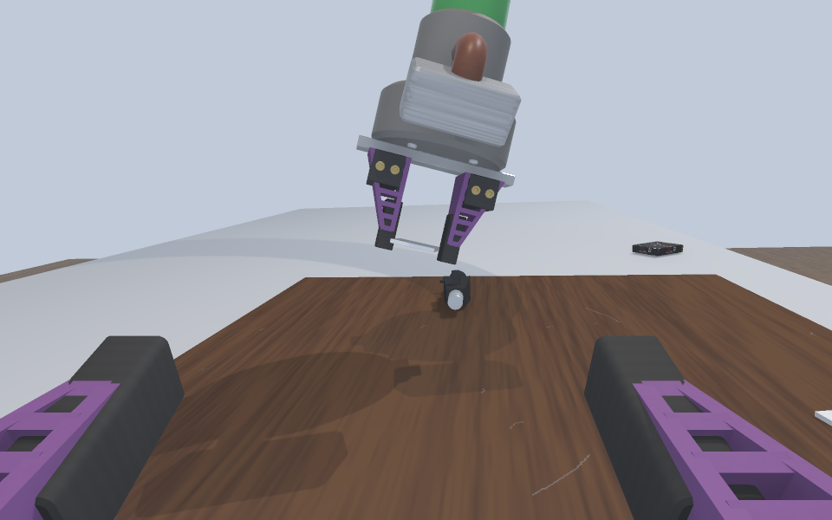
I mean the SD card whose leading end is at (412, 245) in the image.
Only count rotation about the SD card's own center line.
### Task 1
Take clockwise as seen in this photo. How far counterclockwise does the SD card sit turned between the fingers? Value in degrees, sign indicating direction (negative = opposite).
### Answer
1.1
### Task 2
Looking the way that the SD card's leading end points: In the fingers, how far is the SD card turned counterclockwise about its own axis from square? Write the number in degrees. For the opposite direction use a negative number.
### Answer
-1.1
